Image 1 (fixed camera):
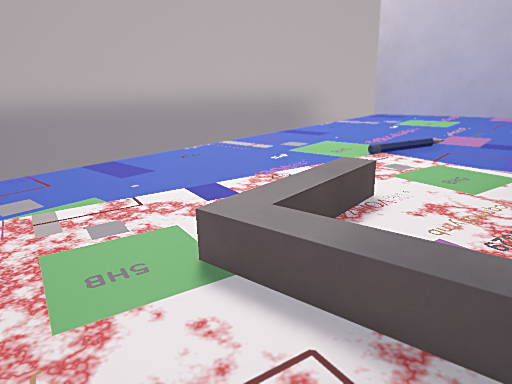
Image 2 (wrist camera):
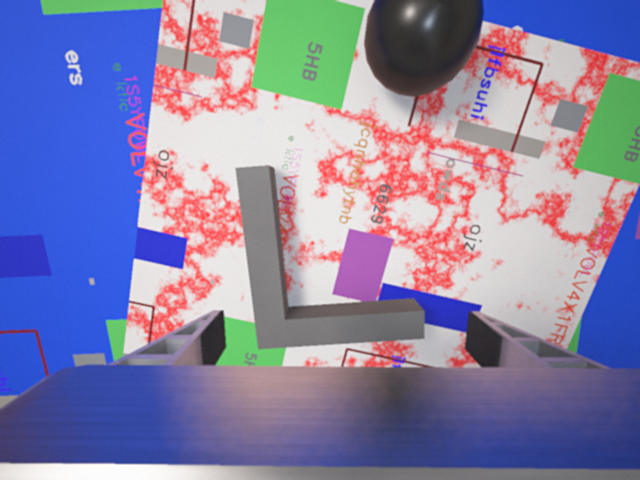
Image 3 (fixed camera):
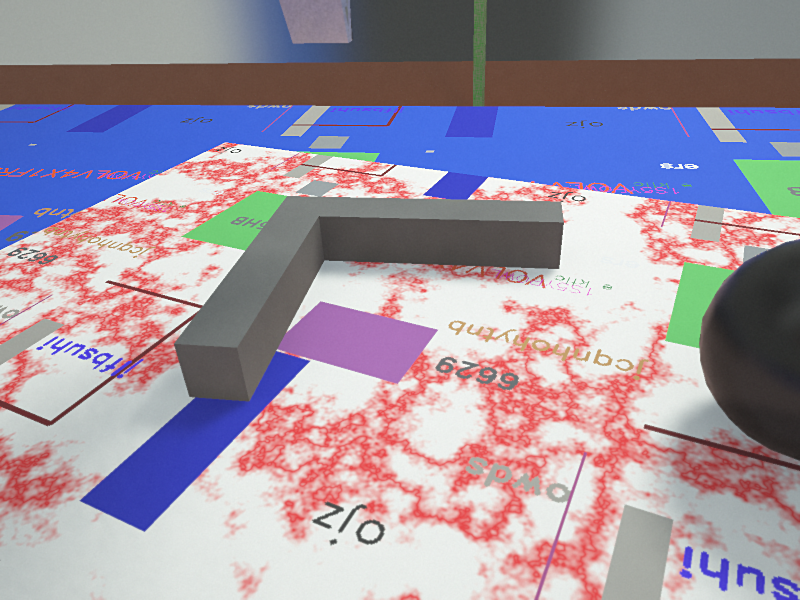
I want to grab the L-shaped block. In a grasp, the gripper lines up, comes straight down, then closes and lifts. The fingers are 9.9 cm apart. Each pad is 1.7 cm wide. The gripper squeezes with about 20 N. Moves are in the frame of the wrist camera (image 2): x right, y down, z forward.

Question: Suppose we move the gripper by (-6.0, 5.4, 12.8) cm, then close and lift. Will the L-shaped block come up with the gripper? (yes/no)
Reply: no

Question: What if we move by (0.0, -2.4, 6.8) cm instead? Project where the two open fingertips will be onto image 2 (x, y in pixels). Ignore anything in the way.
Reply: (260, 259) and (411, 259)

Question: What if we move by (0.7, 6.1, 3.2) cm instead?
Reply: (259, 425) and (447, 427)

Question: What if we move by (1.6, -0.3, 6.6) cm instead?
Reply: (283, 291) and (436, 292)

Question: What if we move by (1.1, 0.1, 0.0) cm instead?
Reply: (253, 331) and (494, 333)
